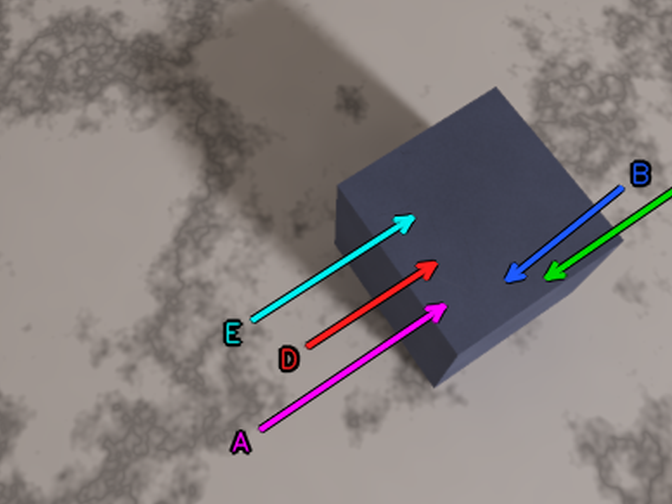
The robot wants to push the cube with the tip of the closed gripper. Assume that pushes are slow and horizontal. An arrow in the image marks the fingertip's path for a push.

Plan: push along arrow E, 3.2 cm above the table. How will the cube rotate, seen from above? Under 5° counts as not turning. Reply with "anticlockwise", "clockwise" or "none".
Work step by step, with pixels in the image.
The push goes from (253, 319) to (411, 218).
In the image, it goes mostly right.
The center of mass is at (464, 242). Projected to the push's height, it's at (467, 235).
The push's line passes above the center of mass.
Pushing right, above the center of mass, turns it clockwise.
Answer: clockwise
